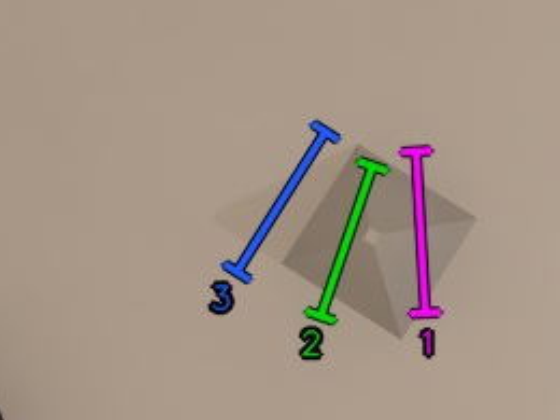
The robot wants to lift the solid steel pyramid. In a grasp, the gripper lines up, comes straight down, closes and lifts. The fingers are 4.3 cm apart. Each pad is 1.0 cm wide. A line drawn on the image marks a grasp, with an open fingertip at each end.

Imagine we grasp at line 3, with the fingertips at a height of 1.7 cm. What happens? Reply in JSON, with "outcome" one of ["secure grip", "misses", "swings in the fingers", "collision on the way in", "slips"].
{"outcome": "misses"}
